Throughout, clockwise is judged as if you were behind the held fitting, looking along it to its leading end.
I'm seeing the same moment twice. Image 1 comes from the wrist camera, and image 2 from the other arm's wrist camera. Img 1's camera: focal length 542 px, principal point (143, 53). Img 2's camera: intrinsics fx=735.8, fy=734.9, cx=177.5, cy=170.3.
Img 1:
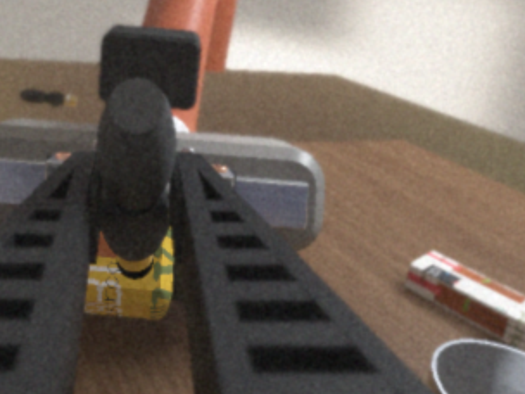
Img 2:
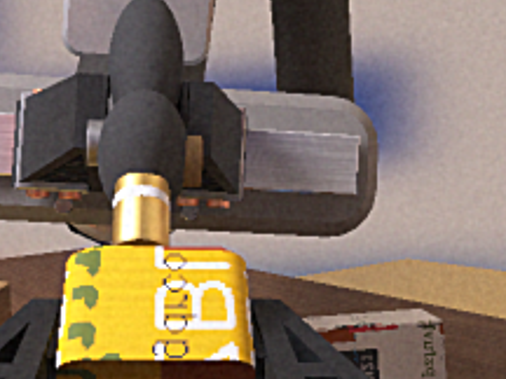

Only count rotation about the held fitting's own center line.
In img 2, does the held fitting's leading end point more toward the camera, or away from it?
Toward
